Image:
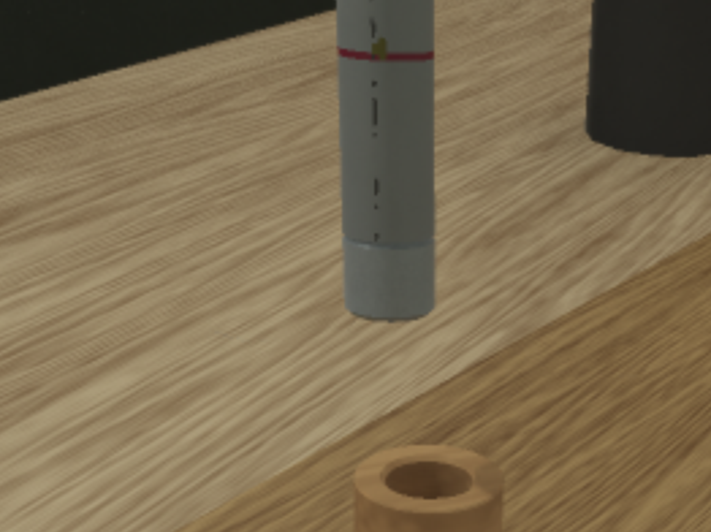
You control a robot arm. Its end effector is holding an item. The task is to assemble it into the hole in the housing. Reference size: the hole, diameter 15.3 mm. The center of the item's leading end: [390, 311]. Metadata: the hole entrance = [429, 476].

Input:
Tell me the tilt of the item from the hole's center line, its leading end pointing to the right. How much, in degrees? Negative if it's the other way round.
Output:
1

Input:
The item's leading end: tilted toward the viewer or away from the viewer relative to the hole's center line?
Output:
Toward

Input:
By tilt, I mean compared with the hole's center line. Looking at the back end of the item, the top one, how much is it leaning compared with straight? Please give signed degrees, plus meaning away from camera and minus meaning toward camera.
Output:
+5°

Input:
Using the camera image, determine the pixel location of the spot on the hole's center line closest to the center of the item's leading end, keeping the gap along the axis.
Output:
[431, 312]

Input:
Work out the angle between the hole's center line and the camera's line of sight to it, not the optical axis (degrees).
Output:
63°

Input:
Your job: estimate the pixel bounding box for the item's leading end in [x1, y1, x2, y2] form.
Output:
[350, 301, 429, 322]

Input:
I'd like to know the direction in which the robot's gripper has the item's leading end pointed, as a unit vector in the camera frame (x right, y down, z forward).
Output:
[-0.05, 0.91, 0.41]

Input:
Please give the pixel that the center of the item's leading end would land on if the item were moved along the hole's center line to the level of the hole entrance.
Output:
[390, 475]

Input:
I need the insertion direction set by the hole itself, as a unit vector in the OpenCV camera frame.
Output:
[-0.08, 0.87, 0.49]

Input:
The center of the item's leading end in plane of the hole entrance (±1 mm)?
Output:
No

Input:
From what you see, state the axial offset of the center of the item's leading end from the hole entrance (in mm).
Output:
30.2 mm

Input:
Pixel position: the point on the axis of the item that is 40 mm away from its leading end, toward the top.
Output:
[386, 57]
